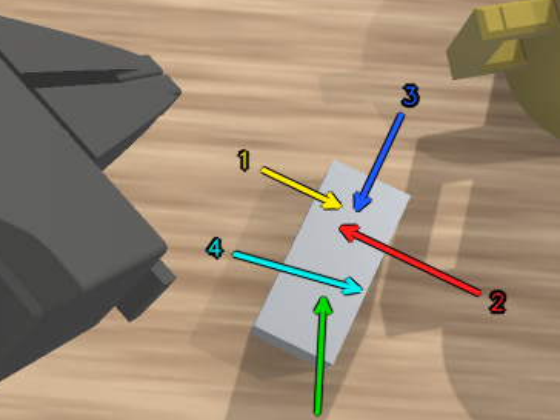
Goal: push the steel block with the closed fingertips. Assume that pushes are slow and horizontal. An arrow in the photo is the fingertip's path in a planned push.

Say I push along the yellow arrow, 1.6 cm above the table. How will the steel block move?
It slides, and turns clockwise by about 20° (seen from above).
